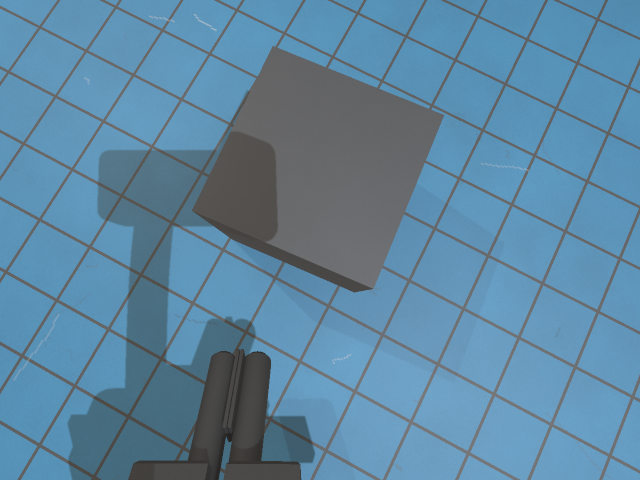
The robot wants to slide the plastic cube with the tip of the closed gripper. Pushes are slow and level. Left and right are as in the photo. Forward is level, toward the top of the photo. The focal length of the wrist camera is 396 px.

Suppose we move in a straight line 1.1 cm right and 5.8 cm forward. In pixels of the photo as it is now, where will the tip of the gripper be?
(277, 185)

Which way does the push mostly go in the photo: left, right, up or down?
up

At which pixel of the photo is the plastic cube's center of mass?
(319, 188)

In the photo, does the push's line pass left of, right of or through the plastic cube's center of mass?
Left of it

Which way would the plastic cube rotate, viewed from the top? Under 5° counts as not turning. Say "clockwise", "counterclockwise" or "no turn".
clockwise

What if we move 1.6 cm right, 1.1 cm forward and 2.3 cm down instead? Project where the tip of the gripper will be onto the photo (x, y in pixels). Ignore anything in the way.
(293, 320)

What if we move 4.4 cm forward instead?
(245, 224)

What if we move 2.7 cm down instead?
(254, 347)

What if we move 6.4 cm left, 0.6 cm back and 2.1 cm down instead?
(79, 365)
